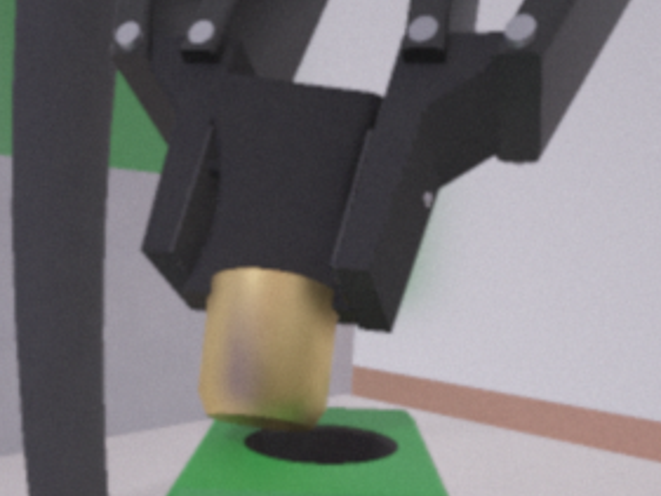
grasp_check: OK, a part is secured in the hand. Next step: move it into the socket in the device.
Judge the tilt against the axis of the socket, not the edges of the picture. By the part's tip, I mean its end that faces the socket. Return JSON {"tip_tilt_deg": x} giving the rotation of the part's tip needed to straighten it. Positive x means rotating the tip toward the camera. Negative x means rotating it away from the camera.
{"tip_tilt_deg": -21}

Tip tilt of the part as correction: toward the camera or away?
As correction, the tip should be tilted 21° away from the camera.

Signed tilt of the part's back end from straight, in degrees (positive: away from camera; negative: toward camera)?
+21°

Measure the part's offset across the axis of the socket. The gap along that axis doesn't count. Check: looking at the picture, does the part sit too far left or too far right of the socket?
Too far left

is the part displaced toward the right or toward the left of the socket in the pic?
toward the left

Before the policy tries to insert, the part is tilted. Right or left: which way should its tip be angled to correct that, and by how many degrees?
Right, 5 degrees

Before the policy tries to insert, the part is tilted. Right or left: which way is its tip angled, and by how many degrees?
Left, 5 degrees
